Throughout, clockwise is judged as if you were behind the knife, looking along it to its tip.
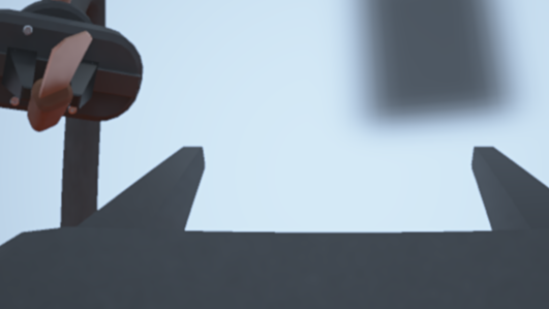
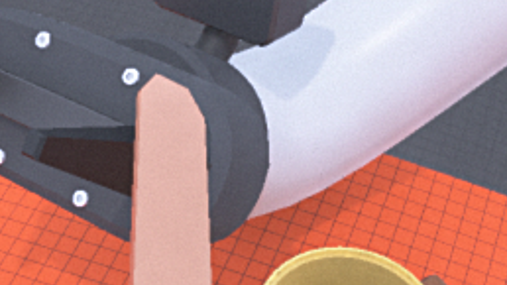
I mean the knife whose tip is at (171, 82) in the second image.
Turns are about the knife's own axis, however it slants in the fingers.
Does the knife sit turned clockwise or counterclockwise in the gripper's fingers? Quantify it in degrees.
Clockwise, 31°
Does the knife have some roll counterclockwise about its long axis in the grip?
No
